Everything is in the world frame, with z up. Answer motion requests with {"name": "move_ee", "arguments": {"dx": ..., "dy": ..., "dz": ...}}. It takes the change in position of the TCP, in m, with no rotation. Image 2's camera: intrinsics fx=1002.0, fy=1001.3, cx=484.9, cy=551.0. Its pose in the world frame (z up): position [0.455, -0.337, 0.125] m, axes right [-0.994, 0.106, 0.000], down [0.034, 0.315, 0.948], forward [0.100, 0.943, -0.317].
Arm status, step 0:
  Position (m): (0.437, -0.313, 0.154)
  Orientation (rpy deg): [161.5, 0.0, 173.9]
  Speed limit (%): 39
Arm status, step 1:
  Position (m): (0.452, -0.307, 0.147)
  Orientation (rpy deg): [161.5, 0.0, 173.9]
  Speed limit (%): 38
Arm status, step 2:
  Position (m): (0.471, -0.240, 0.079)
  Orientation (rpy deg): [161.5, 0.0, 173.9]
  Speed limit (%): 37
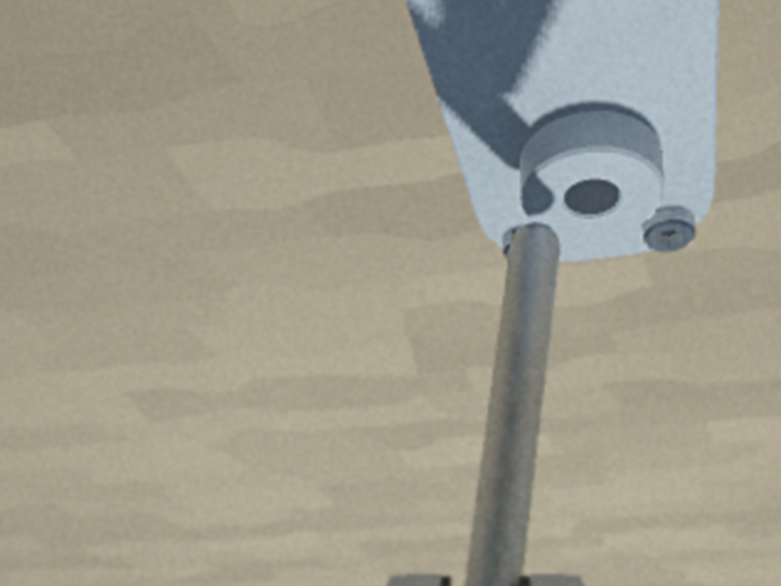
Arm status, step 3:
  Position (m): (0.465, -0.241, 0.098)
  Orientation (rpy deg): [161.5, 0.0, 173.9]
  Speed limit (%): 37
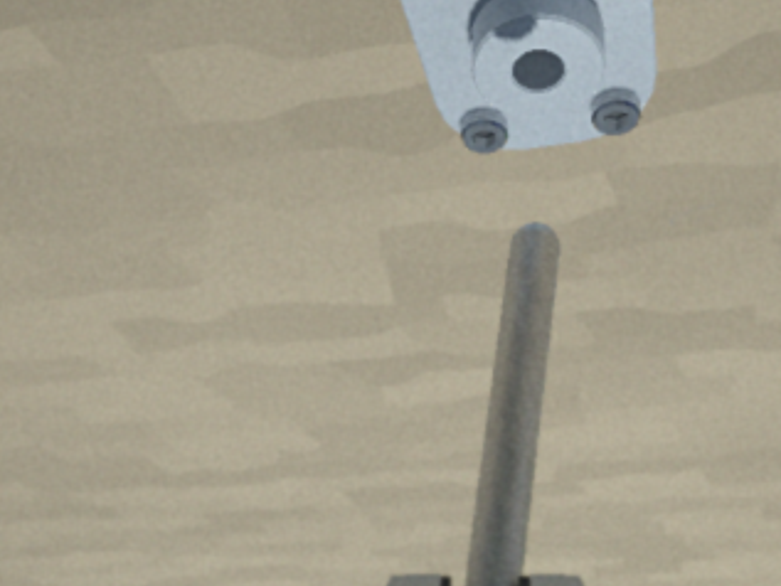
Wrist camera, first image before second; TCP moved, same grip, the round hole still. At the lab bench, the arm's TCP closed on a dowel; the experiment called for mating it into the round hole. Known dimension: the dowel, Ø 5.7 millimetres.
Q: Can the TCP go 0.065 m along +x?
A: {"name": "move_ee", "arguments": {"dx": 0.065, "dy": 0.000, "dz": 0.000}}
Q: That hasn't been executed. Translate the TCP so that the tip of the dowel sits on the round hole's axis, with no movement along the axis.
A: {"name": "move_ee", "arguments": {"dx": 0.000, "dy": 0.000, "dz": 0.000}}
